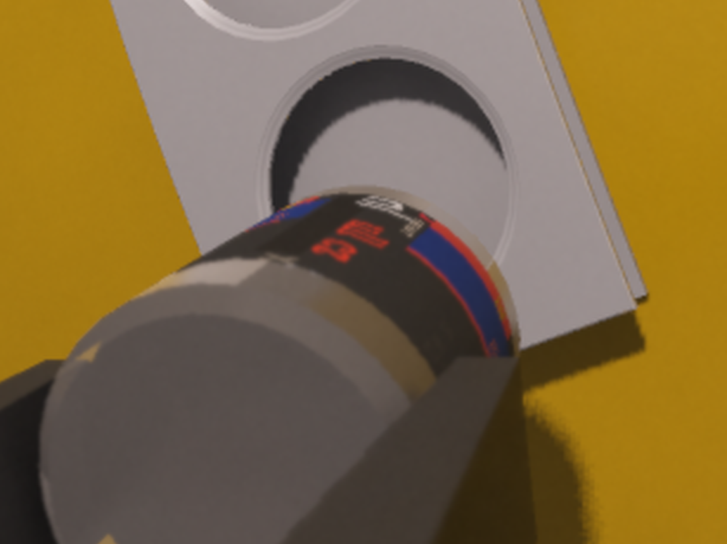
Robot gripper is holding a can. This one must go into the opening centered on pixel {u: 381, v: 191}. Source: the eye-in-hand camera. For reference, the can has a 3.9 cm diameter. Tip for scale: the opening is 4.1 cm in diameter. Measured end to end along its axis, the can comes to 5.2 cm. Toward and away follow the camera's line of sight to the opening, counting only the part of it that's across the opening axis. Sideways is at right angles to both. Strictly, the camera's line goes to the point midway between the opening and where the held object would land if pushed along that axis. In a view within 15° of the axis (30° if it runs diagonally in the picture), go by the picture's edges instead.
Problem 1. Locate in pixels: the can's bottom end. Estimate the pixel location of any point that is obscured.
(371, 337)
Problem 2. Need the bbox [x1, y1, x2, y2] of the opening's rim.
[265, 58, 506, 319]
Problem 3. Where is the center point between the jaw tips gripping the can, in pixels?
(276, 442)
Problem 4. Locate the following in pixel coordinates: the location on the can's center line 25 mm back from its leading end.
(313, 405)
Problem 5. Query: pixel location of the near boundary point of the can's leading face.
(490, 277)
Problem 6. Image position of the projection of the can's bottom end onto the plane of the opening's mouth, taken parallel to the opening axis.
(456, 279)
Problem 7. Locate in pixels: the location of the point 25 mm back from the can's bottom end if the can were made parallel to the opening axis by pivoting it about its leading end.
(286, 396)
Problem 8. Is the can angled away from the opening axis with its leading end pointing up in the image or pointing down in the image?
Up
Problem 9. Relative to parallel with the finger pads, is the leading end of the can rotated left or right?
Left
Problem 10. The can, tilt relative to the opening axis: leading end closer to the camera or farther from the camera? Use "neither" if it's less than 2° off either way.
Farther
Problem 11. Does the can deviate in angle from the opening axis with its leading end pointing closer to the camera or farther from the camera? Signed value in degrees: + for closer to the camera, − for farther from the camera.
-6
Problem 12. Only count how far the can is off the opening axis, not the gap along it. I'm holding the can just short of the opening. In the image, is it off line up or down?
down
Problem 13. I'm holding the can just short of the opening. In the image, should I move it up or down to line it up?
up
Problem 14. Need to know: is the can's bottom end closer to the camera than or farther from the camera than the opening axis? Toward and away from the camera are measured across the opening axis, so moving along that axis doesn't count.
Closer
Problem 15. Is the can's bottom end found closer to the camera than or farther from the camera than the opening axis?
Closer
